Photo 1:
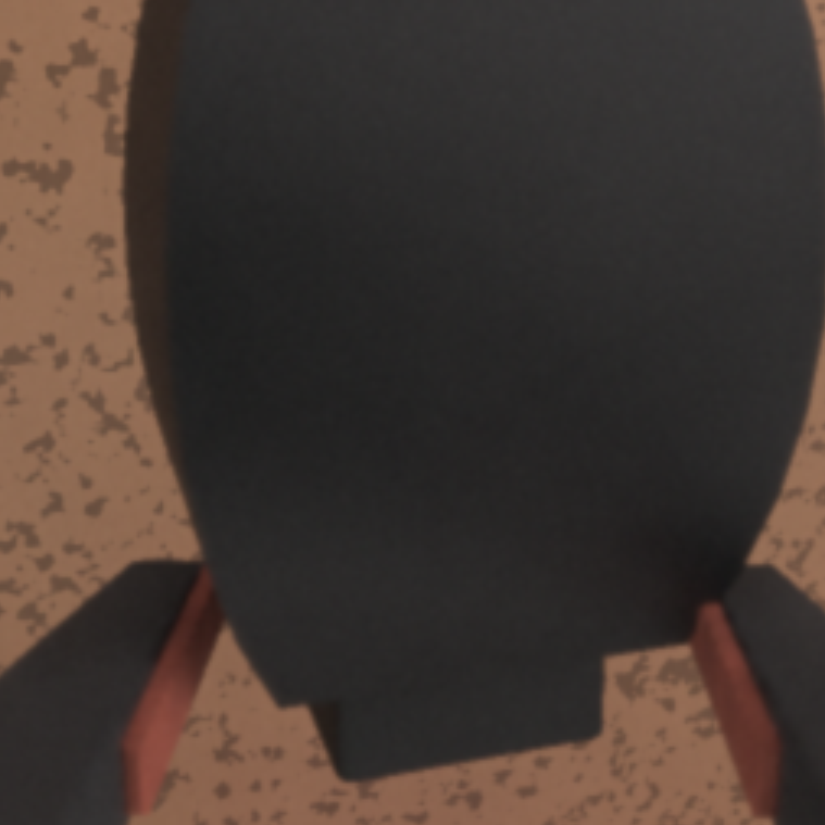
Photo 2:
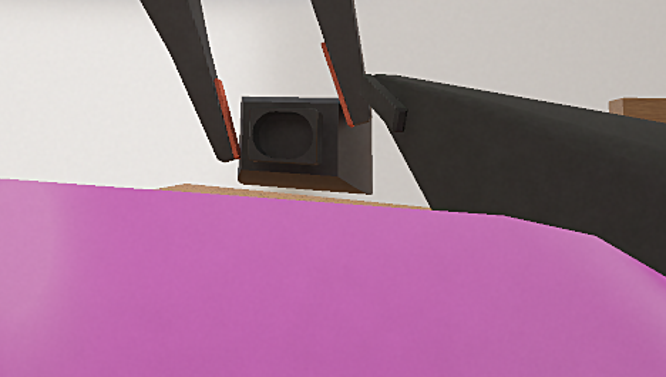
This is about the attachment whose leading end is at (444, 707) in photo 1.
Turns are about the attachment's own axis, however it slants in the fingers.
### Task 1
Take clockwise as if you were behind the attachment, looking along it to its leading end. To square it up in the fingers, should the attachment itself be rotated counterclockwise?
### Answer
No

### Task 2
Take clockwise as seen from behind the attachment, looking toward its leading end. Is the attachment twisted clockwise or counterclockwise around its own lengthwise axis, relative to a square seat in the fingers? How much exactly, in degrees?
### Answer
Counterclockwise, 18.4°

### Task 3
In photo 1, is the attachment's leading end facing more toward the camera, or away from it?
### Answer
Away
